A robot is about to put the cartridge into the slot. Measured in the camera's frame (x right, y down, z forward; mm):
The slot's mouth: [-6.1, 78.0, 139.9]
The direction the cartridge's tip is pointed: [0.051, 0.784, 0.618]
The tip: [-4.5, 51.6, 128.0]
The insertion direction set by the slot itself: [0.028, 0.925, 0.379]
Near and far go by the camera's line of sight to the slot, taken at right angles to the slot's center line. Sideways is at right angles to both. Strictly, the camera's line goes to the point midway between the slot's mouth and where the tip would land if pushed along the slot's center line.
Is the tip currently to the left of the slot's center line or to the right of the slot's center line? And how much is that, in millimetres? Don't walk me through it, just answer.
2 mm right

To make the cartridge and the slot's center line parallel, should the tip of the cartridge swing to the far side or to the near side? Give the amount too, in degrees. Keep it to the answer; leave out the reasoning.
15.8 degrees to the near side

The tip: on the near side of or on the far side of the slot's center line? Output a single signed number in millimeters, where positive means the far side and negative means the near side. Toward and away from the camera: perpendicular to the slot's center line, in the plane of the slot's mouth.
-1
